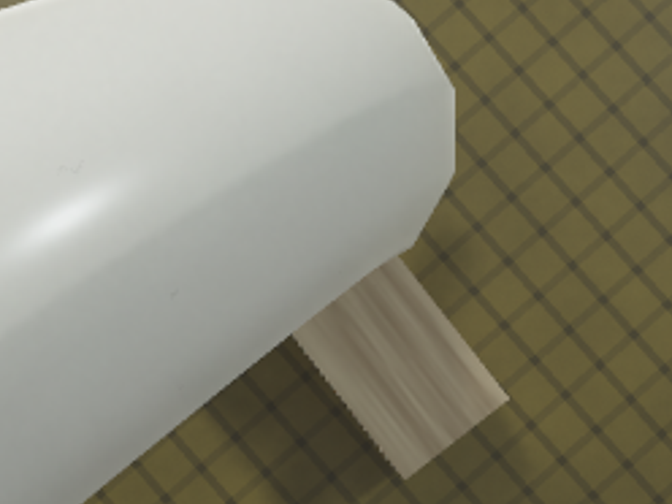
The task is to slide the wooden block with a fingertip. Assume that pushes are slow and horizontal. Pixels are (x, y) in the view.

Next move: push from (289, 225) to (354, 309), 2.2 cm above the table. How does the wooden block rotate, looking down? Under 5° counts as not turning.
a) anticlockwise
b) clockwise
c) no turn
c
